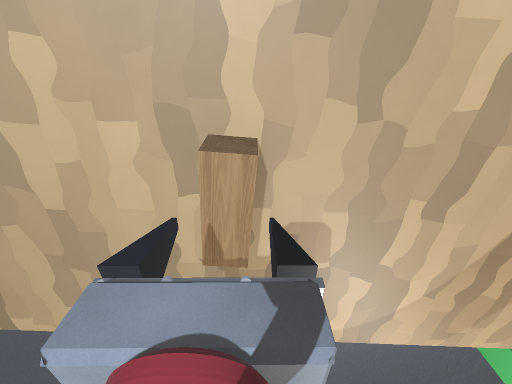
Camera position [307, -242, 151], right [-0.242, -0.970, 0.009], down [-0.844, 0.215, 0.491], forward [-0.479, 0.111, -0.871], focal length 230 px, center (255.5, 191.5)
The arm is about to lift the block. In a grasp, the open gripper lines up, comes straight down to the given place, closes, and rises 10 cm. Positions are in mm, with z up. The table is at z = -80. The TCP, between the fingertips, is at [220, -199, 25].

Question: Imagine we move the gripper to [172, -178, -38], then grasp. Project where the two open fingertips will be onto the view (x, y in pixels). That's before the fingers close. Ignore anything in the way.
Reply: [195, 225] and [255, 225]

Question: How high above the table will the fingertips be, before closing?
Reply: 42 mm

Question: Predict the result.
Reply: It's held firmly, and lifts cleanly.

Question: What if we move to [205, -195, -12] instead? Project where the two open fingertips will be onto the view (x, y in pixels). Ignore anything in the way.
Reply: [193, 211] and [265, 211]

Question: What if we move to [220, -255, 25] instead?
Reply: [257, 205] and [352, 205]

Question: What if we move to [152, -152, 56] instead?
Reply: [142, 335] and [228, 334]

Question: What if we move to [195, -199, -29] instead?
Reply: [205, 209] and [271, 209]

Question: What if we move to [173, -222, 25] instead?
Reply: [231, 265] and [312, 264]

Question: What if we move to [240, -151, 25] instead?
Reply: [97, 214] and [191, 214]

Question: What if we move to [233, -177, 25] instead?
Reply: [138, 215] and [232, 215]
